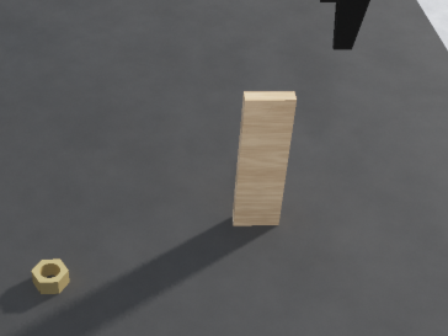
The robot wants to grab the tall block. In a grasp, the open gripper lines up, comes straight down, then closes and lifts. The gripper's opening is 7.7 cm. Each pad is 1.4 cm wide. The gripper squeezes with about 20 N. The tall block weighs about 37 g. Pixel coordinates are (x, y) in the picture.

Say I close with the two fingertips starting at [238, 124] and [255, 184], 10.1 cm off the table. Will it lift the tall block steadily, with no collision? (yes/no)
no
